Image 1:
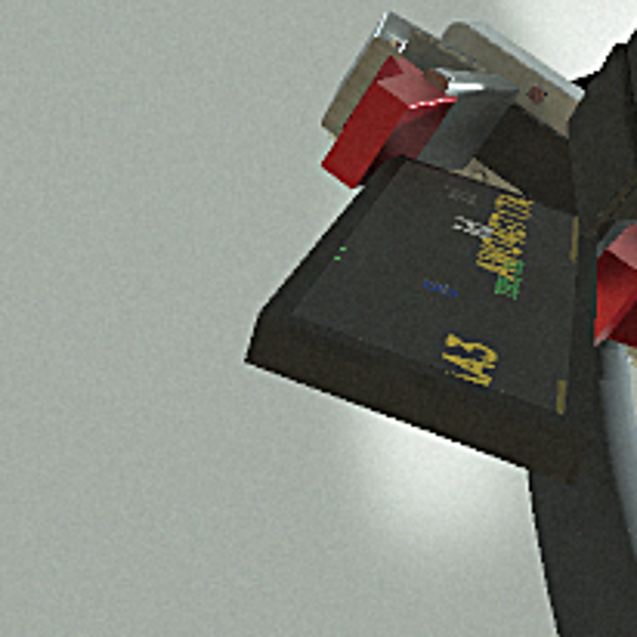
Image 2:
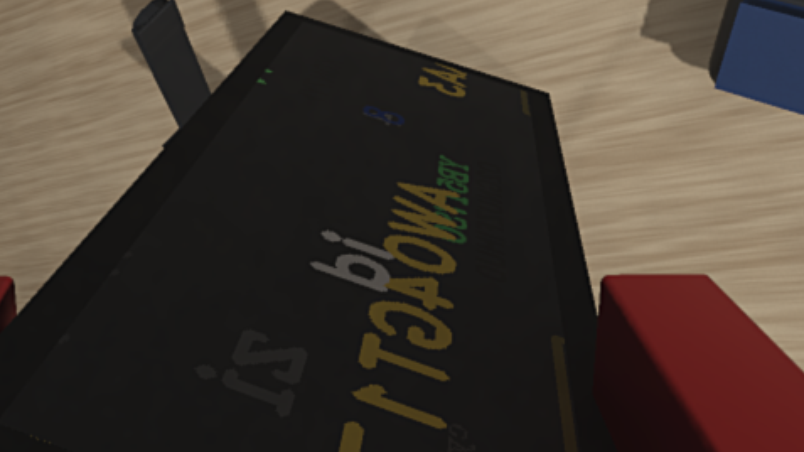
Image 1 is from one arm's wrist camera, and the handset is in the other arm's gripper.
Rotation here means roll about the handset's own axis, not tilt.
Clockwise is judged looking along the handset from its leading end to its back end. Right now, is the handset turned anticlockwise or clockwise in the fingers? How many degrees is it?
16 deg anticlockwise
